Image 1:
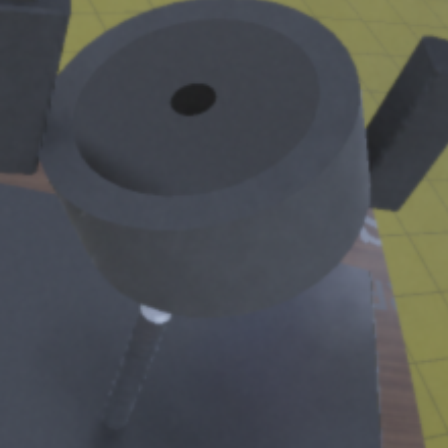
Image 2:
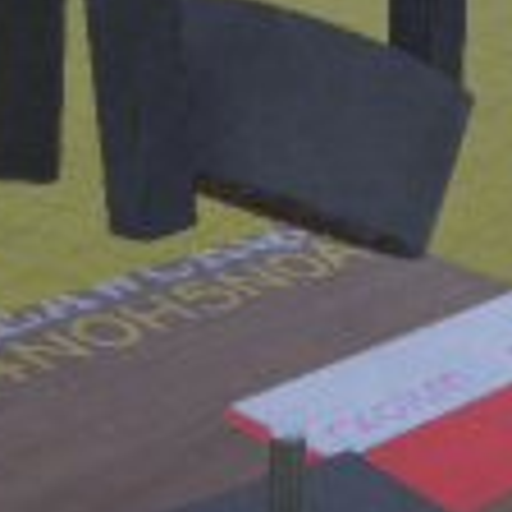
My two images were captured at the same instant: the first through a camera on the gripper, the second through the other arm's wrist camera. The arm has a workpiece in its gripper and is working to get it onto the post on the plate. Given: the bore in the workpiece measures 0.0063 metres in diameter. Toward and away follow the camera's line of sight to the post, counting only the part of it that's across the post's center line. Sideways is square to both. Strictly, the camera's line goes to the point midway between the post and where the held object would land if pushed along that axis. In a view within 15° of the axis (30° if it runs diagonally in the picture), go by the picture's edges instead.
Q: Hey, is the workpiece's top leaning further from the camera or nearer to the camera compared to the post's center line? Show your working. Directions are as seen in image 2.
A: If it were straight, the workpiece would be seen about 71° from end-on
It's seen about 93° from end-on
Its top leans 93 - 71 = 22° further from the camera, so its lower end points nearer to the camera
Final answer: Further

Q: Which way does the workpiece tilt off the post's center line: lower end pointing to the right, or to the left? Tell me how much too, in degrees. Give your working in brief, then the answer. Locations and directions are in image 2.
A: Lower end at (269, 210)
20 mm back along its center line: (315, 59)
If it were straight, that would be at (274, 55)
The difference has a component of 41.3 px to the right
At about 7.61 px/mm, that's 41.3 / 7.61 = 5.4 mm
Its top leans asin(5.4 / 20) = 16° that way, so its lower end points to the left
Final answer: 16° left

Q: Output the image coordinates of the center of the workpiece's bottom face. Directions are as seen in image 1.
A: (223, 196)

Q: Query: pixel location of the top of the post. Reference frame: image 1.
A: (157, 307)

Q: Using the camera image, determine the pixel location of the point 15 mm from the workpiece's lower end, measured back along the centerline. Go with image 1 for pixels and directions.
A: (202, 129)

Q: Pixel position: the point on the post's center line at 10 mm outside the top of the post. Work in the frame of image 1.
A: (170, 272)

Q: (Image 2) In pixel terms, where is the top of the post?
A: (288, 426)

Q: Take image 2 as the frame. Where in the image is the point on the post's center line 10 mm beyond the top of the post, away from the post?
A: (291, 364)

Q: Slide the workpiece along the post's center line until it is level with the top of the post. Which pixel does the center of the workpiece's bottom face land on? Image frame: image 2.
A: (263, 425)

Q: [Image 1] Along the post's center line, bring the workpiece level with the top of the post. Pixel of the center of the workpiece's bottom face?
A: (171, 321)
